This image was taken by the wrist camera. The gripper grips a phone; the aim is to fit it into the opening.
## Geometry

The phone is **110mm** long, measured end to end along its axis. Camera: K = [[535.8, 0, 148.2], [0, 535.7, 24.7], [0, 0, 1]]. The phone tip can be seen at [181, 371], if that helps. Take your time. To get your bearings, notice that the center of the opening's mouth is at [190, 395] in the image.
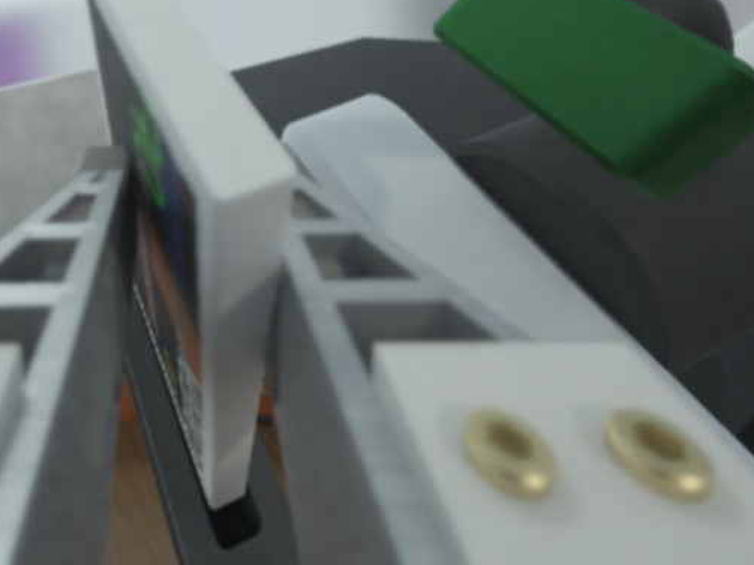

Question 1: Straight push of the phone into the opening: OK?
Not yet. Shift the phone 0.002 m right and 0.005 m to the near side. Then guide it straight in.

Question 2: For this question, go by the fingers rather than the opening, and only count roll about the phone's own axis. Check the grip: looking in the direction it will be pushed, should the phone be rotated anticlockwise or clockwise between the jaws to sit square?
It should be rotated clockwise between the jaws.

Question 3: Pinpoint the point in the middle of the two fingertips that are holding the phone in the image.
[187, 191]

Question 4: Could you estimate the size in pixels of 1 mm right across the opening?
4.1

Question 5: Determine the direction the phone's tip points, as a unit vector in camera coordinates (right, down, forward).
[0.07, 0.79, 0.61]

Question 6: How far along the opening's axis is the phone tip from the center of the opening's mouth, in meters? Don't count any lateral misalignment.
0.000 m

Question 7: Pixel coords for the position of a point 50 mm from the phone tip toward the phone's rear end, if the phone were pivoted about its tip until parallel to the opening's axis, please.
[173, 269]

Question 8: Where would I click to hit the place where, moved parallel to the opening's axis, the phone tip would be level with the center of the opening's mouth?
[181, 372]

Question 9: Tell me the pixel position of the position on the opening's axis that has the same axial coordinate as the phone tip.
[190, 395]
